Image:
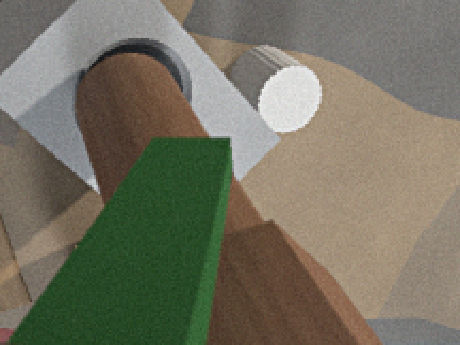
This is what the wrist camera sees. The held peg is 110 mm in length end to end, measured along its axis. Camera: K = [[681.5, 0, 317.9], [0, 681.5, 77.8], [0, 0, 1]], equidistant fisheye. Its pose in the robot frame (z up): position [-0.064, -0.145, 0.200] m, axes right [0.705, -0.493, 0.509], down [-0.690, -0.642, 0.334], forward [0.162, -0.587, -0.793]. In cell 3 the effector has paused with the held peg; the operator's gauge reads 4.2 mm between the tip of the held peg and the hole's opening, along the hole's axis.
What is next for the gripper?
Tilt the held peg's tail end 5 degrees right and 4 degrees up in the image, pivoting on its leading end. Shift the held peg 2.8 mm right and 1.4 mm down in the image. Then slide it straight in.
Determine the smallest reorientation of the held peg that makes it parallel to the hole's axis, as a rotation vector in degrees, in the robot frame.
[-1, 6, 0]
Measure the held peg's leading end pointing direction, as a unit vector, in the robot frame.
[0.11, 0.02, -0.99]
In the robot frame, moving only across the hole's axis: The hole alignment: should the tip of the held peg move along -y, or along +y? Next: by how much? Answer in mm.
-y, 2.8 mm
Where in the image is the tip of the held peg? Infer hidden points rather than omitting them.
x=126, y=101
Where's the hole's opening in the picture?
x=133, y=98
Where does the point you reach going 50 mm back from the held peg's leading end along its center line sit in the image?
x=186, y=229
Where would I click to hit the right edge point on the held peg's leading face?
x=176, y=92
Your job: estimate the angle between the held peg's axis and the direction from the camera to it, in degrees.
29 degrees
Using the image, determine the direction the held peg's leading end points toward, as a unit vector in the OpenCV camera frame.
[-0.44, -0.42, 0.80]
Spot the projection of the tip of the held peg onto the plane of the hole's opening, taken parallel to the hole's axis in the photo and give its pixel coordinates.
x=121, y=95
